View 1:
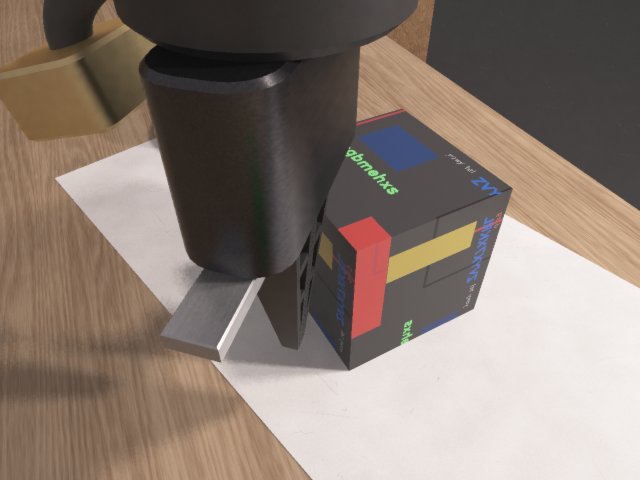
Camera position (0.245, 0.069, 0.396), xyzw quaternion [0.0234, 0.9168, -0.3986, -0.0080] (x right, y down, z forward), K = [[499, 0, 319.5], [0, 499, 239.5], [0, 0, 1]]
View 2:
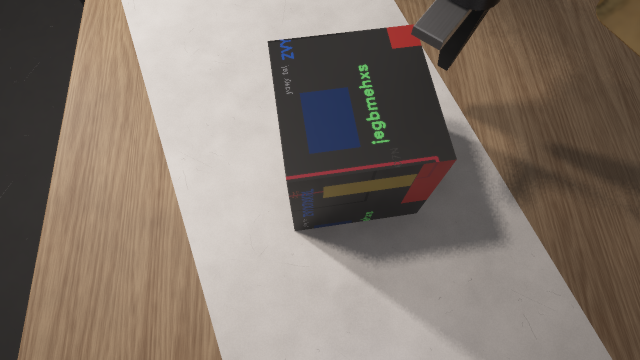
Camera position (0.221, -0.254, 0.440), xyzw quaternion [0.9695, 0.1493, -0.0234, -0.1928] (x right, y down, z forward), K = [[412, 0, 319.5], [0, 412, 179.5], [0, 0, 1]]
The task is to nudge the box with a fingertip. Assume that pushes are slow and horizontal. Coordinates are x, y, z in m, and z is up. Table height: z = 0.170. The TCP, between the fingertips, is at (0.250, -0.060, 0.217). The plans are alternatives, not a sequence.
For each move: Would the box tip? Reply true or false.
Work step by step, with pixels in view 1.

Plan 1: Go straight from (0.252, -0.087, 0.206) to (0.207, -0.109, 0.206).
Center of mass: (376, 233)
Path: (290, 308) to (375, 272)
The push is 0.036 m up, and the edge of the base is 0.044 m past the center of mass.
Tipping takes table friction over about 1.2, and most tables have less.
Answer: false

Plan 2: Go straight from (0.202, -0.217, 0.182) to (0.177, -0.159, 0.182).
Center of mass: (376, 233)
Path: (360, 185) to (410, 239)
The push is 0.012 m up, and the edge of the base is 0.050 m past the center of mass.
Tipping takes table friction over about 4.2, and most tables have less.
Answer: false

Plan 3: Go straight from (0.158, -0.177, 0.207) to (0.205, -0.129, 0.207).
Center of mass: (376, 233)
Path: (439, 188) to (375, 243)
The push is 0.037 m up, and the edge of the base is 0.046 m past the center of mass.
Tipping takes table friction over about 1.2, and most tables have less.
Answer: false
